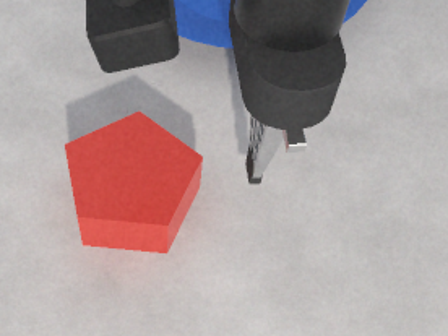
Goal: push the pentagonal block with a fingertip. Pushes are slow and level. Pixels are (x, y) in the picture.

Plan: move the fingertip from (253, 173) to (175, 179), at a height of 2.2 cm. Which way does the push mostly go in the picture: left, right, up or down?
left

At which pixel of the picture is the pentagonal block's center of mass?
(131, 185)

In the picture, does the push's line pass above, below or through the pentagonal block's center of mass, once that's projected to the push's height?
Through it

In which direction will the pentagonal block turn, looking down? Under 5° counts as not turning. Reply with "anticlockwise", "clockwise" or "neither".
neither
